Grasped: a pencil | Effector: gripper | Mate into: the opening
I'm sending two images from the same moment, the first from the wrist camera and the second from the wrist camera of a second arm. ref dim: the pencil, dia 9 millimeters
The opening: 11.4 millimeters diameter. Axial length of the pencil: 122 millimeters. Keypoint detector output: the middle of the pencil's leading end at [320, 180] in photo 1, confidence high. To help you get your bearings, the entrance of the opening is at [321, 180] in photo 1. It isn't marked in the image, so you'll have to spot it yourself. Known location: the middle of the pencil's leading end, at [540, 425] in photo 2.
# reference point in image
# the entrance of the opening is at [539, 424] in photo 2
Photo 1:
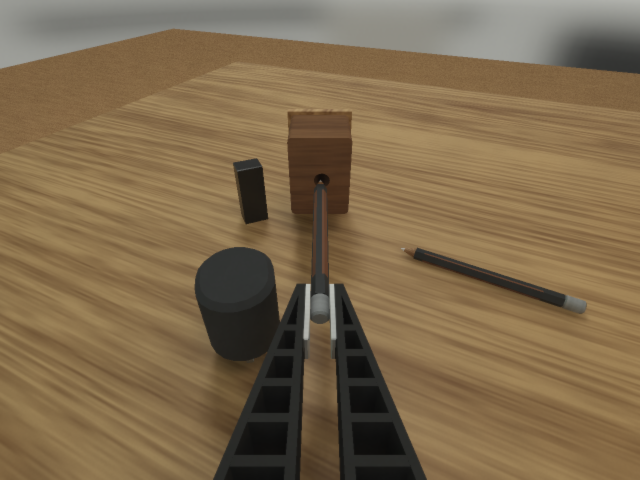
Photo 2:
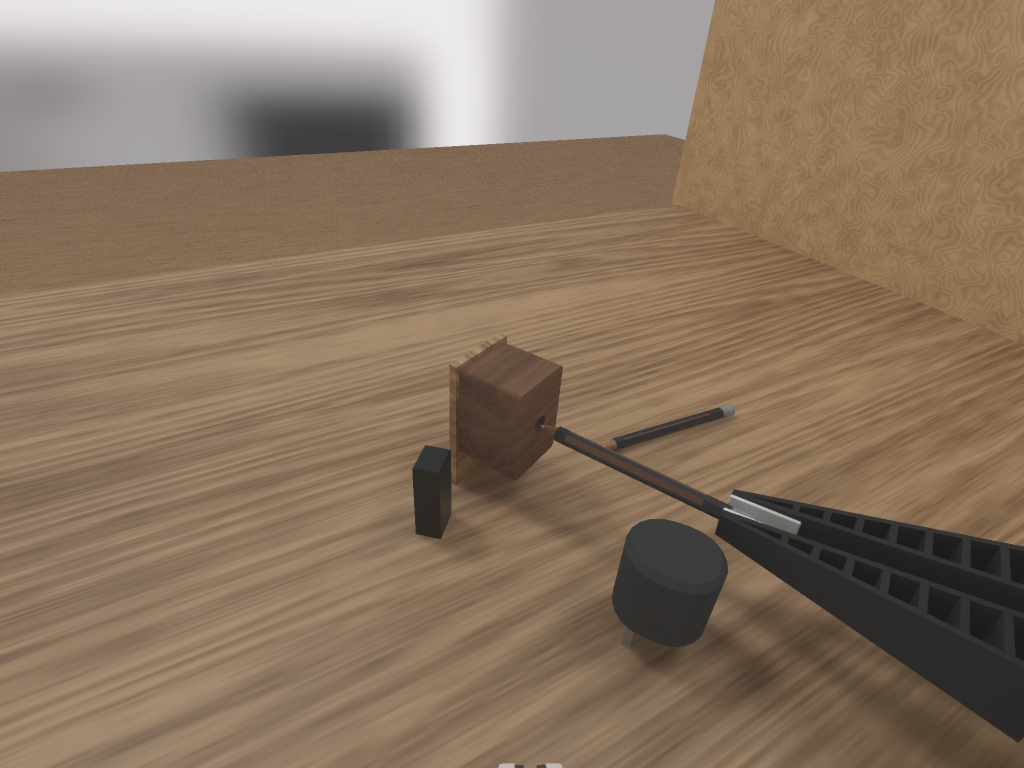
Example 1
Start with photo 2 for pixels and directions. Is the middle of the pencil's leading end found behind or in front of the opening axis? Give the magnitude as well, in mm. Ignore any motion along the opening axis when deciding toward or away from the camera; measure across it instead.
in front, 1.1 mm
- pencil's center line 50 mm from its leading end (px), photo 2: [618, 462]
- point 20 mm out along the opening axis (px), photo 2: [569, 438]
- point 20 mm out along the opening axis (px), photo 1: [321, 195]
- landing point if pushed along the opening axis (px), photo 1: [320, 179]
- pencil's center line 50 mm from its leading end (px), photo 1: [320, 222]
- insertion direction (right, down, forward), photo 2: [-0.82, -0.36, 0.45]
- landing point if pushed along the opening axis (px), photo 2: [538, 424]
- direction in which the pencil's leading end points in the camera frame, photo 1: [0.00, -0.63, 0.77]

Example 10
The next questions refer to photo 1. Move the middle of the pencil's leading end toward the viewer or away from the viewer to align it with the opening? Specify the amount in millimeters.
away, 0.6 mm

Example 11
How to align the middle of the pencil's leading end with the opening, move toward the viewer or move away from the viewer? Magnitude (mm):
away, 0.6 mm
